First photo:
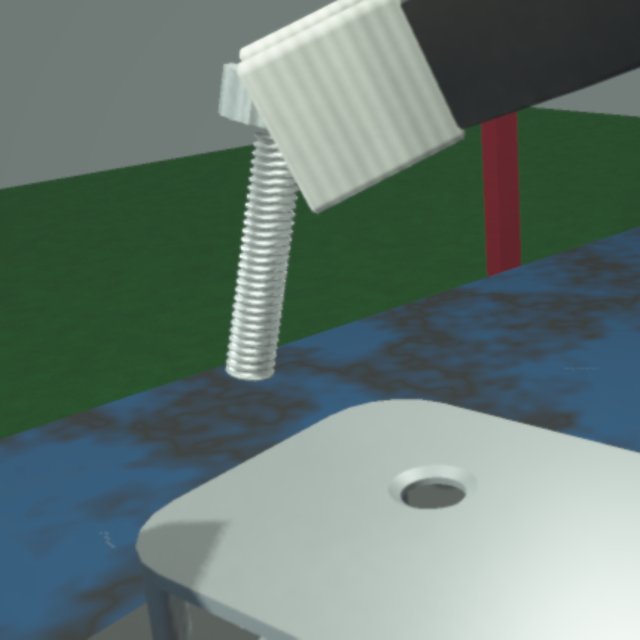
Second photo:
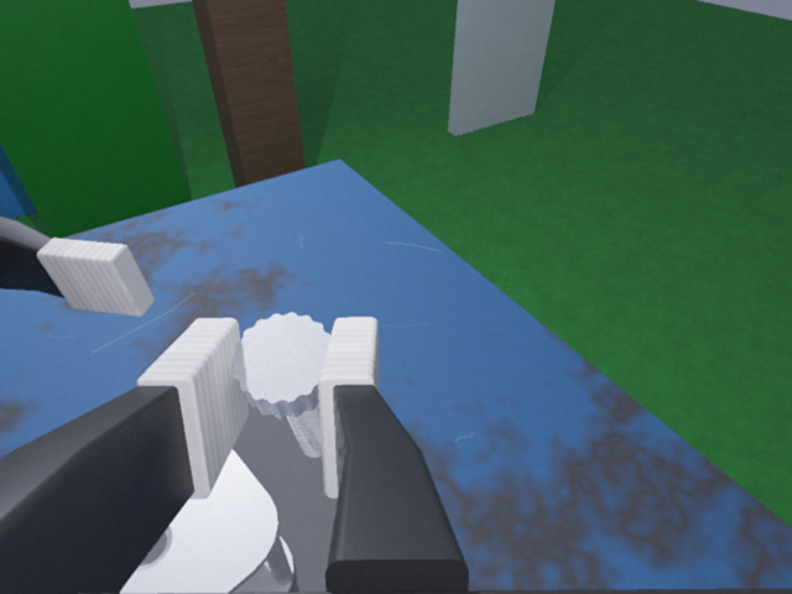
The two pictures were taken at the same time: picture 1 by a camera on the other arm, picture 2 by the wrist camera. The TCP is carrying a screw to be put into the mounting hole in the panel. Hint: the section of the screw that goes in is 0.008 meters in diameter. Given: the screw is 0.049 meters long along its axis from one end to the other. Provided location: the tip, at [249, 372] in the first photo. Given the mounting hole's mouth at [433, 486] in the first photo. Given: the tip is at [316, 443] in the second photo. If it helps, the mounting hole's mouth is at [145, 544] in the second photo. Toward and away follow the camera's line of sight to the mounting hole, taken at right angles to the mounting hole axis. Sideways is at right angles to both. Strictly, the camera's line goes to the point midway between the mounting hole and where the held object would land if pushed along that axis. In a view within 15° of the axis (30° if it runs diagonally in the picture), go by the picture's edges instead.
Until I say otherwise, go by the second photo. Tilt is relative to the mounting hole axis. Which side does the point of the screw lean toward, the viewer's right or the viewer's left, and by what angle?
The viewer's right, 7.0°

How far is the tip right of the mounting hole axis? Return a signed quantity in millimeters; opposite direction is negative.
44.9

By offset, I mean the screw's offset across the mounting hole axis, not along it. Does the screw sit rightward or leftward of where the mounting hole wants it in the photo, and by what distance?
Rightward, 44.9 mm

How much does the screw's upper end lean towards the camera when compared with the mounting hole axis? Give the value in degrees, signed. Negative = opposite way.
10.8

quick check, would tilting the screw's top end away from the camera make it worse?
no
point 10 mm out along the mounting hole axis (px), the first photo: [428, 418]
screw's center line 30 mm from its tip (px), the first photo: [272, 194]
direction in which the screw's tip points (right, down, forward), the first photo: [-0.18, 0.95, 0.26]
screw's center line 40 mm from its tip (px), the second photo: [290, 376]
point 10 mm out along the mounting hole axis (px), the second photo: [131, 525]
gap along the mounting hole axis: 4.4 mm
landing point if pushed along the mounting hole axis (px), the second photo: [317, 452]
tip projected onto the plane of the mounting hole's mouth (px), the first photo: [252, 397]
